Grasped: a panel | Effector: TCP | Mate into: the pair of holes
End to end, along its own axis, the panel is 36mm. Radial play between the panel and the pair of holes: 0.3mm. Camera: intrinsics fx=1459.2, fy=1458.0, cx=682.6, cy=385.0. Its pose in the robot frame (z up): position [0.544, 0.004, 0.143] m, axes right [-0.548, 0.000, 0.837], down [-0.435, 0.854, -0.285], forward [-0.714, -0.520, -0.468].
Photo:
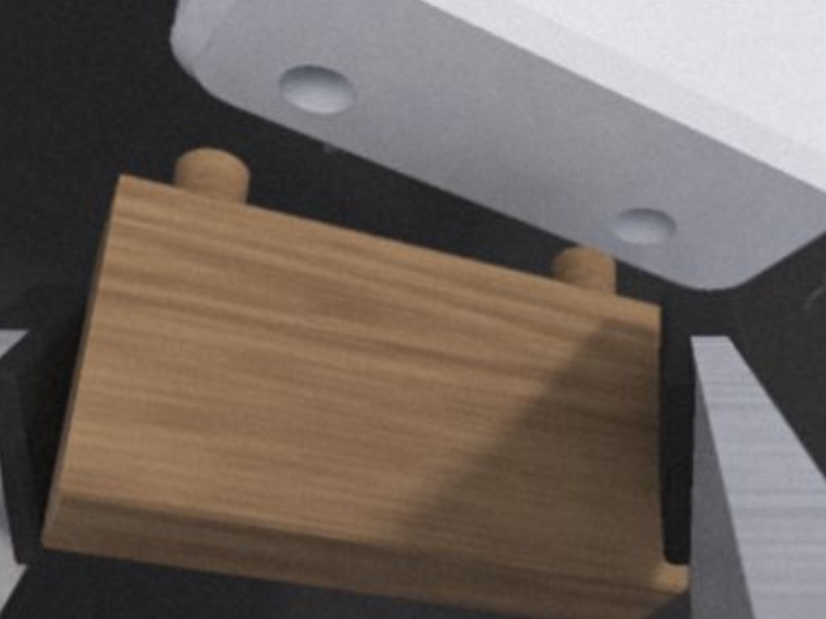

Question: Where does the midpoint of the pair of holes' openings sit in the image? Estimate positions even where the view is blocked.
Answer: x=492, y=162
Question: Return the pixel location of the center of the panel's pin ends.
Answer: x=409, y=215
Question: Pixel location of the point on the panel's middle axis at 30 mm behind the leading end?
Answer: x=384, y=504
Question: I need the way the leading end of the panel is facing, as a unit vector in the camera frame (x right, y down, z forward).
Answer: [-0.01, -0.89, 0.46]
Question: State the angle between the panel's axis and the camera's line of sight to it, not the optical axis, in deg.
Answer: 57 degrees
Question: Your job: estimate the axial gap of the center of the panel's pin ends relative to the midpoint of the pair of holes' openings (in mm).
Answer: 6.3 mm
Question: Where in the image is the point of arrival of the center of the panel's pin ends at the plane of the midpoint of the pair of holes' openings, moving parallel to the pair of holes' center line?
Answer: x=415, y=160
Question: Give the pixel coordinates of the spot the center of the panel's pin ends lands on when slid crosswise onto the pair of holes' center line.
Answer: x=487, y=217
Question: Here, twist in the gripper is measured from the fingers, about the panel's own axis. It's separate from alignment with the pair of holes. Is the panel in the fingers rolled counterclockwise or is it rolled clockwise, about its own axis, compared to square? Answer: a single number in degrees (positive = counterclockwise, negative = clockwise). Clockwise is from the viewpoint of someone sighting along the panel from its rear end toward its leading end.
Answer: -25
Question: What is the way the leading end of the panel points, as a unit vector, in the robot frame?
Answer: [0.07, -1.00, 0.03]
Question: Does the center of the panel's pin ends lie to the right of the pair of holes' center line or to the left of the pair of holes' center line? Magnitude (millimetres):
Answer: Left, 7.4 mm
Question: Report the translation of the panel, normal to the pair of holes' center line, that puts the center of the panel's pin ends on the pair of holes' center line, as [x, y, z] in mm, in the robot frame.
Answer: [-4.2, 0.1, 6.2]
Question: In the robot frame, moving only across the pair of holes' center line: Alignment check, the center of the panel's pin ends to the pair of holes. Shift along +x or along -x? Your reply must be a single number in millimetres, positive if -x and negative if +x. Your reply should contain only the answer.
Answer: 4.2
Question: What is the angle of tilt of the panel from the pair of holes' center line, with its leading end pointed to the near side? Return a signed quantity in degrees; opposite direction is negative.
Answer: -1
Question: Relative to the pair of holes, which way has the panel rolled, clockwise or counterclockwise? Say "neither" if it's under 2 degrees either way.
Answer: Counterclockwise
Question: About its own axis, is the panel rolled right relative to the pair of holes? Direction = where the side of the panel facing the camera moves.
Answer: No
